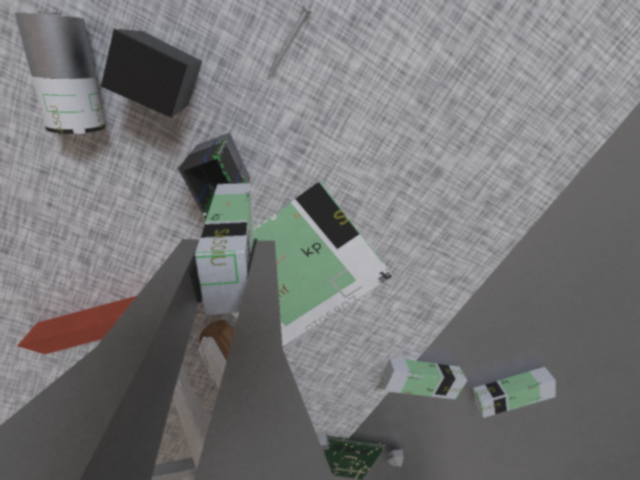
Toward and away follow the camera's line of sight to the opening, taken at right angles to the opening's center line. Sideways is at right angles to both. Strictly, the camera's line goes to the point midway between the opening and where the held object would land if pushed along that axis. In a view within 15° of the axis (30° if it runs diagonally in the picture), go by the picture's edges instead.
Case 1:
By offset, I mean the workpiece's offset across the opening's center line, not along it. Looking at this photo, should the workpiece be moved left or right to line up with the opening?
It should be moved left.

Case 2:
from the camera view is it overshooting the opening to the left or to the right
to the right

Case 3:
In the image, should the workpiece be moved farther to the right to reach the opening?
No

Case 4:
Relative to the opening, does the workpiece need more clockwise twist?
No.

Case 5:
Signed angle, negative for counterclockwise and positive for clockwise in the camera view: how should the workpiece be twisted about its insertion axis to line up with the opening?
-19°

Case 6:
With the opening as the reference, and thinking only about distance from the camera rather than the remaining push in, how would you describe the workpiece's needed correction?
Closer to the camera

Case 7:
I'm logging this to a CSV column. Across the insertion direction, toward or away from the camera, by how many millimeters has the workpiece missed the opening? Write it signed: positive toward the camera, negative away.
-1.0

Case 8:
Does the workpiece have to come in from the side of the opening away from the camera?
Yes

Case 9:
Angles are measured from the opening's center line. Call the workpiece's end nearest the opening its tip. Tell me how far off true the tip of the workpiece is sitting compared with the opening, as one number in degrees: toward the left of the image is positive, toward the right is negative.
2°

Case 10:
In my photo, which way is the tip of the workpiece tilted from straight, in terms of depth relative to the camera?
Away from the camera
